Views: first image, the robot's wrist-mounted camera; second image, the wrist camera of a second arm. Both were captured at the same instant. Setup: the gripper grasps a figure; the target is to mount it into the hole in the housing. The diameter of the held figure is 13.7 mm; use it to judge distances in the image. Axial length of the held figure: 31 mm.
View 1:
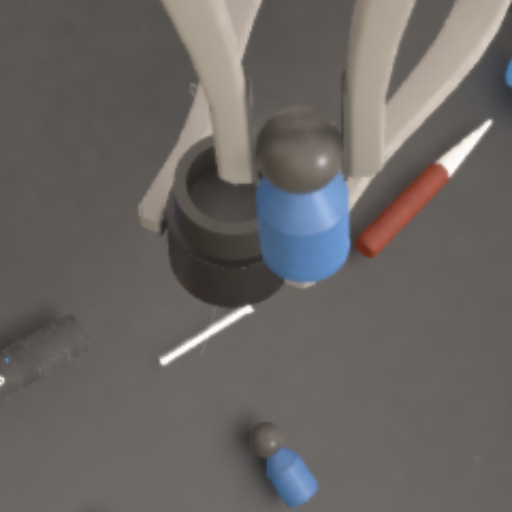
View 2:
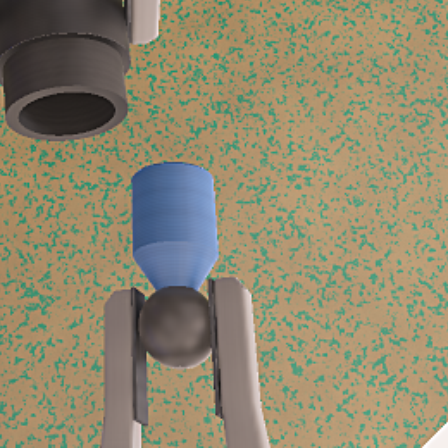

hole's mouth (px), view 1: (233, 181)
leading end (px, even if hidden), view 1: (305, 245)
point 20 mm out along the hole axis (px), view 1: (234, 113)
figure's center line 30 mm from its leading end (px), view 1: (298, 126)
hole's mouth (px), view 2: (66, 114)
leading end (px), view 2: (171, 177)
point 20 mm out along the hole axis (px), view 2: (78, 232)
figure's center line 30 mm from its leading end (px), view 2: (180, 363)
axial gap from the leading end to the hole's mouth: 8.2 mm
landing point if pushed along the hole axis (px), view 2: (165, 133)
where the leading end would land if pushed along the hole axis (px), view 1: (302, 270)
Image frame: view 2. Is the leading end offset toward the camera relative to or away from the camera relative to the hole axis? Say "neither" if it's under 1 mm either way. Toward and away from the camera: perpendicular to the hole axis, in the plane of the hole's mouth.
away
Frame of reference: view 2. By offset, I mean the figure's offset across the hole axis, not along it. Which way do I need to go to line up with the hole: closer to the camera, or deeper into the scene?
Closer to the camera.
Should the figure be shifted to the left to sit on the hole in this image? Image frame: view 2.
Yes
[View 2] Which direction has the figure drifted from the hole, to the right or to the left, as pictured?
It has drifted to the right.
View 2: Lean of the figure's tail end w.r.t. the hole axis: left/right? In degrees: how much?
left, 6 deg
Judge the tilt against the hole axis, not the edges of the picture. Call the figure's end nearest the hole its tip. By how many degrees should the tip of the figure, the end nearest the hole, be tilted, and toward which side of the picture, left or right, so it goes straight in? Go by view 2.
6° to the left
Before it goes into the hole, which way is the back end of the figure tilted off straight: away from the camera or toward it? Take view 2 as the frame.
The back end is tilted 2° toward the camera.
